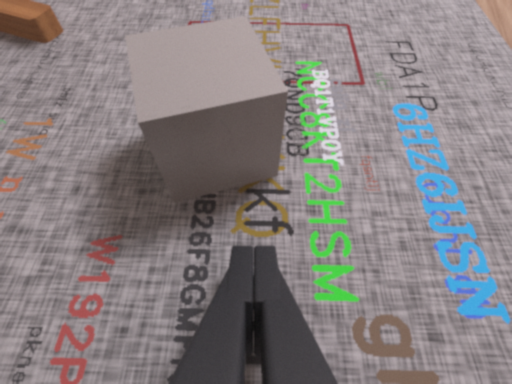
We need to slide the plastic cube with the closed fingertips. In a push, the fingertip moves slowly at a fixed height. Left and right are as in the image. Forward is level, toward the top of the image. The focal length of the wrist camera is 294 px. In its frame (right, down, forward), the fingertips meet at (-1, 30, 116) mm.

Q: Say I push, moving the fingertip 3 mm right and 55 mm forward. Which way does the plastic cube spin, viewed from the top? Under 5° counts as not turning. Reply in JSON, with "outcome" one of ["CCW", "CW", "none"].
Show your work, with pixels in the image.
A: The push goes from (253, 268) to (259, 158).
In the image, it goes mostly up.
The center of mass is at (208, 112). Projected to the push's height, it's at (213, 139).
The push's line passes right of the center of mass.
Pushing up, right of the center of mass, turns it counterclockwise.
Answer: {"outcome": "CCW"}

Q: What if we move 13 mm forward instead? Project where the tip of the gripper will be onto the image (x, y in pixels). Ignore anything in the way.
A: (253, 237)

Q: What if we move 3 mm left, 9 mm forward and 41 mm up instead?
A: (245, 193)
